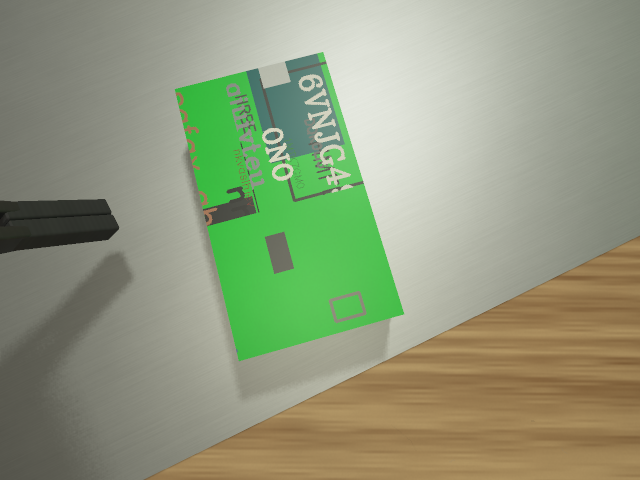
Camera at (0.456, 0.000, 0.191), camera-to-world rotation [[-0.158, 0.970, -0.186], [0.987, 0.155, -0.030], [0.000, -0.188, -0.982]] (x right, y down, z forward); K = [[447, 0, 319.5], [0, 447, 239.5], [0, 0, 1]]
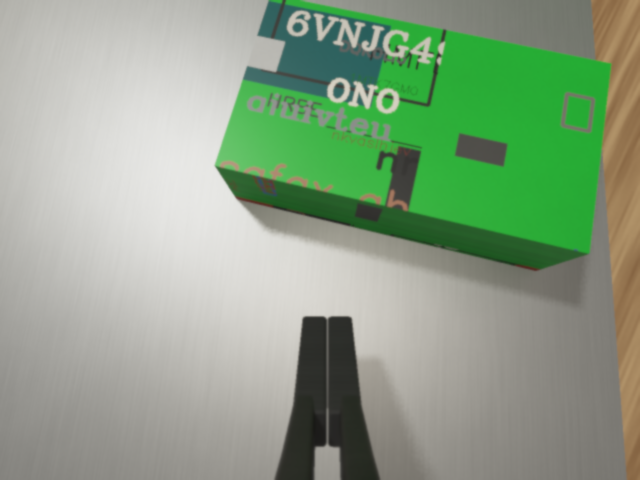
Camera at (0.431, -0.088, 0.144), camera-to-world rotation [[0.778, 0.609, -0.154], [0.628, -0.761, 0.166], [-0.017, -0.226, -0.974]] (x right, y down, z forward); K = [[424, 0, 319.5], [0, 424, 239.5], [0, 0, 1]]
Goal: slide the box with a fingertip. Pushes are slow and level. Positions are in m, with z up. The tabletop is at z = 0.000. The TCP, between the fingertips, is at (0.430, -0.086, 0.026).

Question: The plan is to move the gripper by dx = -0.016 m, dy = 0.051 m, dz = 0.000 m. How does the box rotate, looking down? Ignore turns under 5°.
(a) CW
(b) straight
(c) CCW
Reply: b

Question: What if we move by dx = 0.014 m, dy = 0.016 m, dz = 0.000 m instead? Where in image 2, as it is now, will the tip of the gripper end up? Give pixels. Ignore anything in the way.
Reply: (402, 316)

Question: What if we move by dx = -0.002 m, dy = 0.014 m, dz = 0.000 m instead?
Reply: (351, 286)

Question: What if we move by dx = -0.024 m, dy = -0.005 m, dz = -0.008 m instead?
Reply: (255, 291)

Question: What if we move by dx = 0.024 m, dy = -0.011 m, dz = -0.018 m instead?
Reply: (365, 410)
